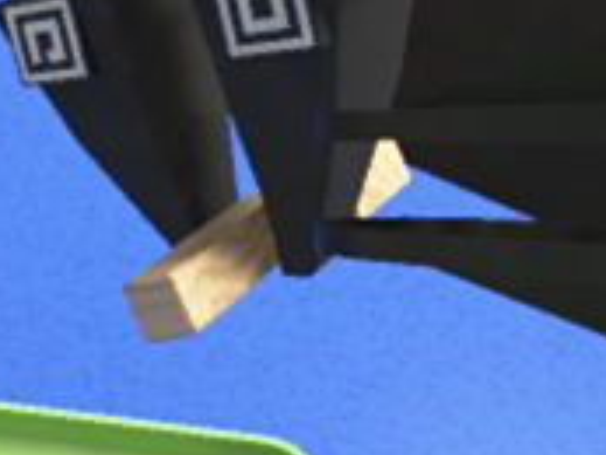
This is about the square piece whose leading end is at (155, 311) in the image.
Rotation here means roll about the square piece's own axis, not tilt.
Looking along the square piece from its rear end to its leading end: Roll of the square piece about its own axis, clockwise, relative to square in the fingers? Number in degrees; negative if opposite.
12
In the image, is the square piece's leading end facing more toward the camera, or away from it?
Toward
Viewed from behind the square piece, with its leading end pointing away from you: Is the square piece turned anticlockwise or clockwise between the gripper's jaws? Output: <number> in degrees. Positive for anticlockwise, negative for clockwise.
-12
